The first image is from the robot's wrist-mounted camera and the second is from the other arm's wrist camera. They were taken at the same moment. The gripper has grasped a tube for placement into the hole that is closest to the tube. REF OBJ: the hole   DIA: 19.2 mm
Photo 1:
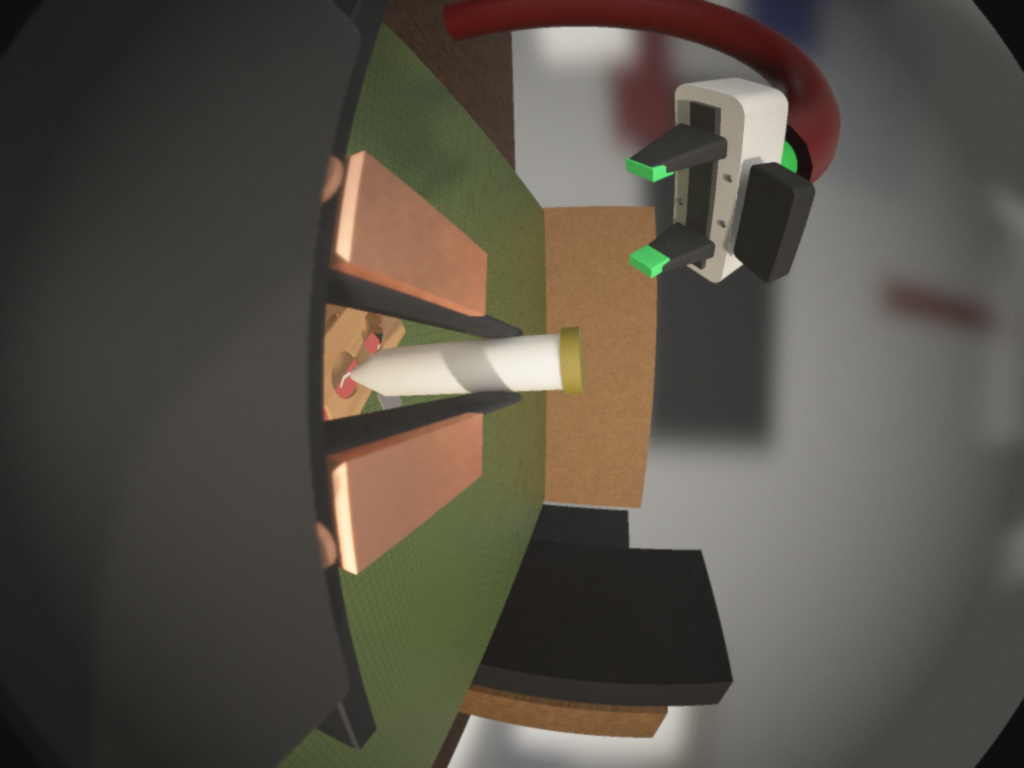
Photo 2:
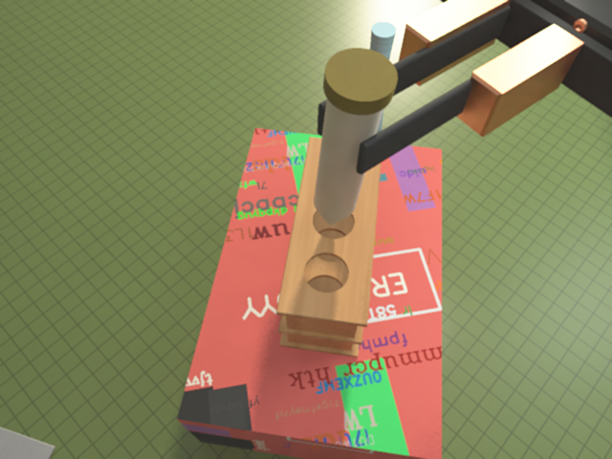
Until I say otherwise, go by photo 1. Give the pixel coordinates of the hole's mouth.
[346, 374]

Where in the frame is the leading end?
[353, 374]

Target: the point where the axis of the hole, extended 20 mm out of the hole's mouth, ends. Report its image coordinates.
[387, 376]

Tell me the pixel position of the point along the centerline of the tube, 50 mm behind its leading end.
[469, 366]

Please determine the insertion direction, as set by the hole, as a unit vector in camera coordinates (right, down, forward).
[-0.97, -0.04, 0.26]

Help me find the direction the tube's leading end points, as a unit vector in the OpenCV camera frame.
[-0.96, 0.04, 0.26]

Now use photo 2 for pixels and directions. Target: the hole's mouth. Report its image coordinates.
[333, 220]

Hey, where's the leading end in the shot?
[330, 220]

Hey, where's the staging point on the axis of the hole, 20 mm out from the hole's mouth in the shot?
[336, 194]

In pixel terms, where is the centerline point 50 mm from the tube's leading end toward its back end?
[344, 152]

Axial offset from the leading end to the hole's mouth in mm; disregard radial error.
2 mm

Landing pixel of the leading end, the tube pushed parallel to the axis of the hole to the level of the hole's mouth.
[330, 222]

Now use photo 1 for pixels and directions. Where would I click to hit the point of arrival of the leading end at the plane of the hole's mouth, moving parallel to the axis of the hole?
[349, 374]

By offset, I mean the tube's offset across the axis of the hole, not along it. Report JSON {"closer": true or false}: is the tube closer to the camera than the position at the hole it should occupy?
{"closer": false}

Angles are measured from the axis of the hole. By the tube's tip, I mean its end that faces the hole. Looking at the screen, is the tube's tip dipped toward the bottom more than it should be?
Yes

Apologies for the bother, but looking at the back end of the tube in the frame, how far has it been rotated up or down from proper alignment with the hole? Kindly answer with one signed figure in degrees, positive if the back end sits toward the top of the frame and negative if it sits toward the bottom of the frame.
+5°

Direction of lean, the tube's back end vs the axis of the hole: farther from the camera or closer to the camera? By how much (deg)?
0 deg

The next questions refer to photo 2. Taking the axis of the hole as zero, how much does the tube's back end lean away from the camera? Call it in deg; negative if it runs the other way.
-3

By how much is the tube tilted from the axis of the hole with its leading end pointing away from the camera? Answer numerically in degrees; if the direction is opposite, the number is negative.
3
